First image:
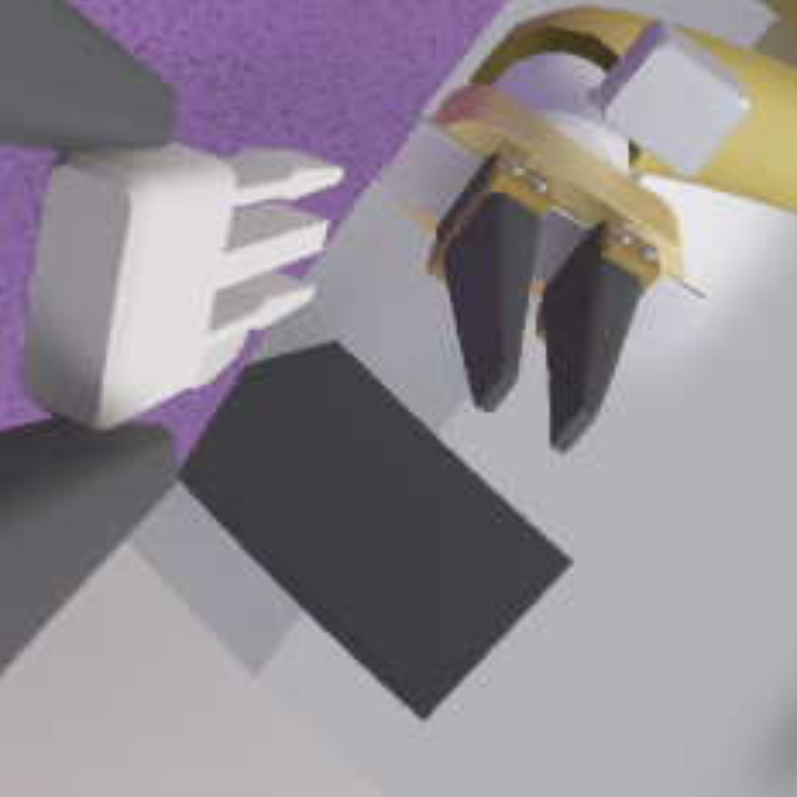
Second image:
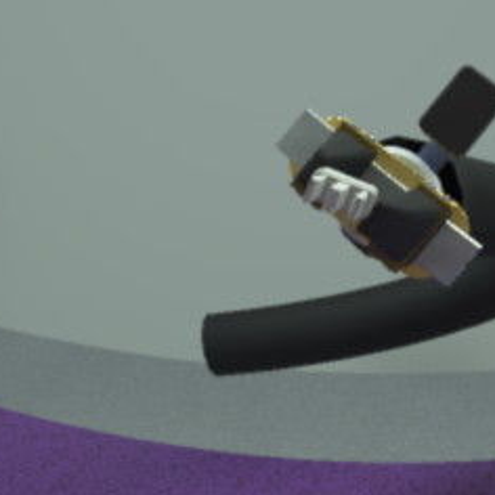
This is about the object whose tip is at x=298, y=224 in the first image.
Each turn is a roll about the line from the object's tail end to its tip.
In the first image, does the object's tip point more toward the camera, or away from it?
Away
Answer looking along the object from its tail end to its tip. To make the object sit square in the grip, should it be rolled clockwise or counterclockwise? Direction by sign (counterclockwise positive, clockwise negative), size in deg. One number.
17
